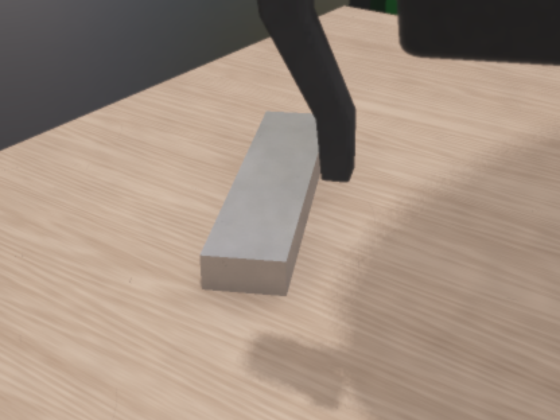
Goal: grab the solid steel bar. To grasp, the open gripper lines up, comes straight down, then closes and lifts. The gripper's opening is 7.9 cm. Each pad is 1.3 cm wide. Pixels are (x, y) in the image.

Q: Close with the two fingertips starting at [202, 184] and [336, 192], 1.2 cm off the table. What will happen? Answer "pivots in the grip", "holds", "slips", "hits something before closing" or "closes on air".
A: holds
